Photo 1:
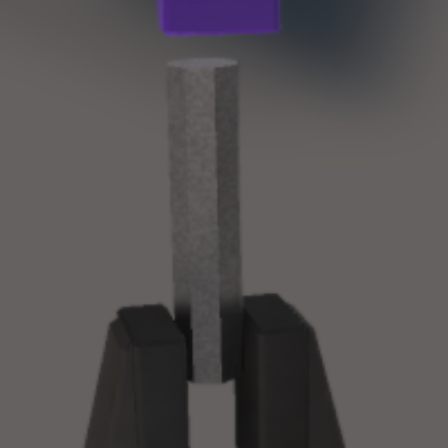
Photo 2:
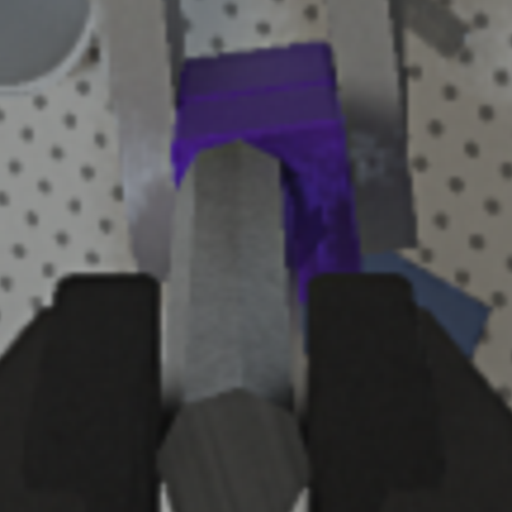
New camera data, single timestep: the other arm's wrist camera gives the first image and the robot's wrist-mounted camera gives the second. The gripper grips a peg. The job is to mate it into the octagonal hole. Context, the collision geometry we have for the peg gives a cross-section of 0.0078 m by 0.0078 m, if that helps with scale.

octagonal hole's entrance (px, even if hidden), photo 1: (217, 31)
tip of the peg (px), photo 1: (202, 63)
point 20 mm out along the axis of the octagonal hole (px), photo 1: (222, 201)
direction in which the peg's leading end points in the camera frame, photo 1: [-0.02, -1.00, -0.07]
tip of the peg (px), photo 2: (234, 198)
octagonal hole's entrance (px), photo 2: (267, 220)
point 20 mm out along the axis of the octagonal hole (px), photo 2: (269, 328)
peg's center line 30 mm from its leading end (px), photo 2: (233, 400)
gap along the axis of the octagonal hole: 3.4 mm
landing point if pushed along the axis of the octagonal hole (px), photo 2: (234, 182)
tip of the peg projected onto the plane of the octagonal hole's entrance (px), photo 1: (201, 33)
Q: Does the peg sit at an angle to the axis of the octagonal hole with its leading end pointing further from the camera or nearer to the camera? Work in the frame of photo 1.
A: nearer
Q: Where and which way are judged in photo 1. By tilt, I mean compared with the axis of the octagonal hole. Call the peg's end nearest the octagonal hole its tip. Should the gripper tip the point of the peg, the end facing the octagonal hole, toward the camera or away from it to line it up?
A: Away from it
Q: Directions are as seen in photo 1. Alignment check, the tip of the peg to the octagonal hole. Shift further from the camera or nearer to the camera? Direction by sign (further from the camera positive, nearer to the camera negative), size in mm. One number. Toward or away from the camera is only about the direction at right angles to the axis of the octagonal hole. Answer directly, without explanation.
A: 3.1
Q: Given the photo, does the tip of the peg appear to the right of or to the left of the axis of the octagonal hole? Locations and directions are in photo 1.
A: left
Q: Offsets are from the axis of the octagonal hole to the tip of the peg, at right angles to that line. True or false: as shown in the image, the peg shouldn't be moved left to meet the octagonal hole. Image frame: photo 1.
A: True
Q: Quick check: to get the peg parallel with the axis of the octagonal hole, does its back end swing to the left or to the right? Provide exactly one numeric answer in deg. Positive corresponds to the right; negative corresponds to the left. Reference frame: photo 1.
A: 0
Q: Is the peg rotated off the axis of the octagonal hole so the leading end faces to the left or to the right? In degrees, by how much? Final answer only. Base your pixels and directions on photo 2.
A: left, 1°
